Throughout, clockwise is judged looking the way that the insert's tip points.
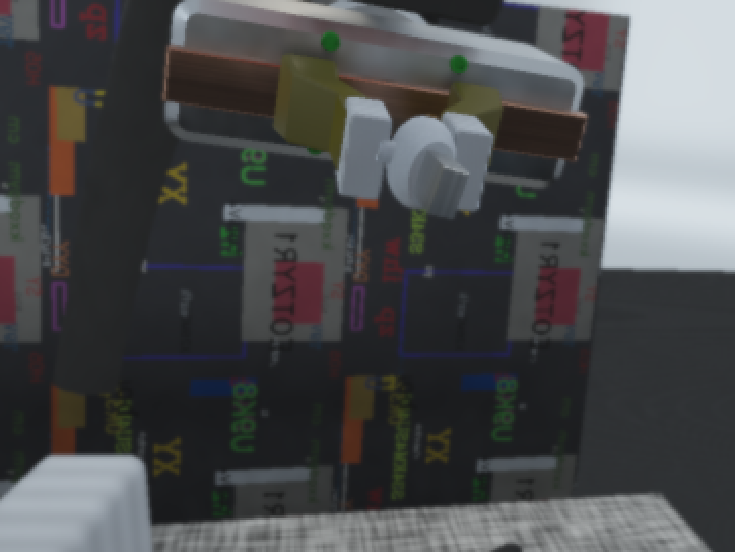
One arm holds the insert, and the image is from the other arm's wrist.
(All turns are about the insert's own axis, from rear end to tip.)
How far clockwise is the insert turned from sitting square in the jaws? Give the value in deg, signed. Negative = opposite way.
-8.8
